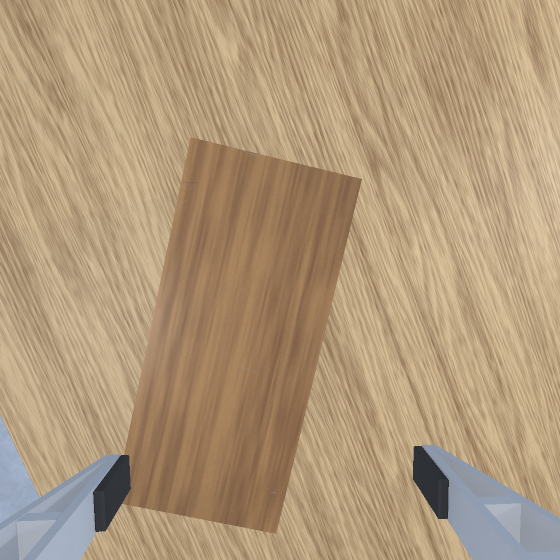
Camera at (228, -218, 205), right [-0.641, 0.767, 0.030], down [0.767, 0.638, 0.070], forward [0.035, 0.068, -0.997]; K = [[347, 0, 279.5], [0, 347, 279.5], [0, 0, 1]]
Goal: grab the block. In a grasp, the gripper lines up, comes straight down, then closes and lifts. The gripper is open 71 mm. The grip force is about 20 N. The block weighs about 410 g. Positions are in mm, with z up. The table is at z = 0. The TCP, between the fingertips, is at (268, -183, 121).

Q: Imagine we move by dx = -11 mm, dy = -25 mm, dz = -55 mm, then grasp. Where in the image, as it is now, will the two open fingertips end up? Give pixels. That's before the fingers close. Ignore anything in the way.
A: (153, 329) and (329, 326)

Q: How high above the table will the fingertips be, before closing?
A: 66 mm

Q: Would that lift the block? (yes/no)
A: yes
